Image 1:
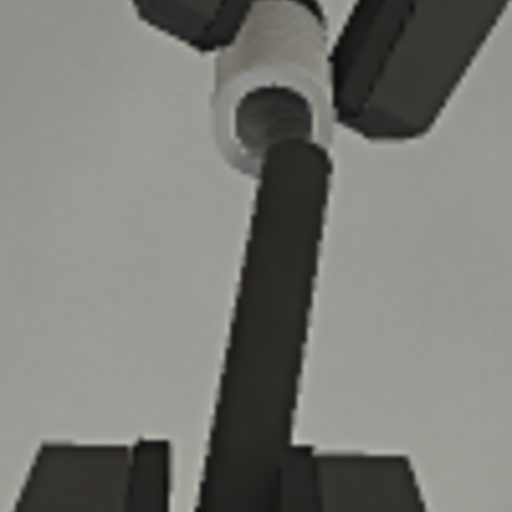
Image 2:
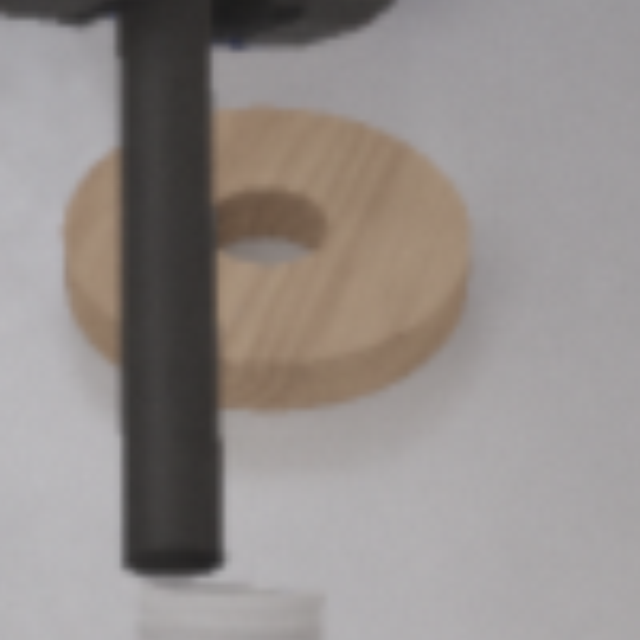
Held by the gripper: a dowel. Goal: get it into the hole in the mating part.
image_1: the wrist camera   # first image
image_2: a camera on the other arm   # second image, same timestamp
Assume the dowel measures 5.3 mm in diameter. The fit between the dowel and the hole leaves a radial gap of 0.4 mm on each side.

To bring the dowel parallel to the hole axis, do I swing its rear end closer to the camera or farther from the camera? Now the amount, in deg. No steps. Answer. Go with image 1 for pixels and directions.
19° closer
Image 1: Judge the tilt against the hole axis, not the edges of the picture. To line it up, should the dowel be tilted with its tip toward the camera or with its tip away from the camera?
Tilt it 19° with its tip away from the camera.
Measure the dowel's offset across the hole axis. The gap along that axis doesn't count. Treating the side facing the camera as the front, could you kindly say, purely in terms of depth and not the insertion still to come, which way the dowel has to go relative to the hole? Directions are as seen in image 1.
Toward the front
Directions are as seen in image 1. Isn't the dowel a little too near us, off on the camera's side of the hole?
No
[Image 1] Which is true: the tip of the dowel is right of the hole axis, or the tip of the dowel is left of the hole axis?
right
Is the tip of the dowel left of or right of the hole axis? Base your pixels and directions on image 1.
right
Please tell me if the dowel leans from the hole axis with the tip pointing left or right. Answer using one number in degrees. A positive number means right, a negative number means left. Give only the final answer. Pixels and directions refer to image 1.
8
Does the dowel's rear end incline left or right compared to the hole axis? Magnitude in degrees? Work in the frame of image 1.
8° left
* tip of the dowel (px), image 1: (297, 164)
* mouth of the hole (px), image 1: (273, 124)
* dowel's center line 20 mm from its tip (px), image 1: (263, 360)
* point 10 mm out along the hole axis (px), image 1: (274, 175)
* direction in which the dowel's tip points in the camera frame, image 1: [0.13, -0.72, 0.68]
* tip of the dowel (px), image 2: (173, 563)
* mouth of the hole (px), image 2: (232, 588)
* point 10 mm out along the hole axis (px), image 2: (236, 388)
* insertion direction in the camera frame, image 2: [-0.02, 1.00, 0.05]
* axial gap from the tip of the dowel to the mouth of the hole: 1 mm
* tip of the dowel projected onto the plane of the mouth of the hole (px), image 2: (173, 585)
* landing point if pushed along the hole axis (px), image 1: (297, 159)
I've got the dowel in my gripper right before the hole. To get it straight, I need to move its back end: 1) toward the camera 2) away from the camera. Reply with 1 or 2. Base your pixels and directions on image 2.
1
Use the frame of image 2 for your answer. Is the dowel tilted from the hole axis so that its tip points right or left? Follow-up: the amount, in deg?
3° right
